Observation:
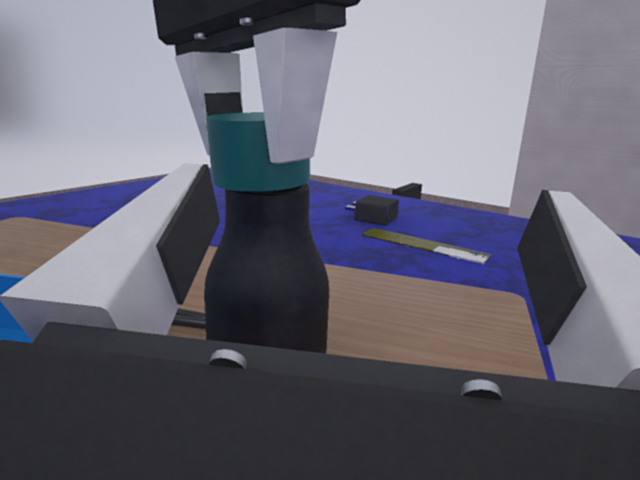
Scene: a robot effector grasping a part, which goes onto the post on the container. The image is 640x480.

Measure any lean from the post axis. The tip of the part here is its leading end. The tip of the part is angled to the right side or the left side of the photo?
It is angled to the right side.
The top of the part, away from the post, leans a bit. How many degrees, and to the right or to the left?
3° to the left
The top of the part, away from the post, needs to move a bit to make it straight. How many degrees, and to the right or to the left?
3° to the right
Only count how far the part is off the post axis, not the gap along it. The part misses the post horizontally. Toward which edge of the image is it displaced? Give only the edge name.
left
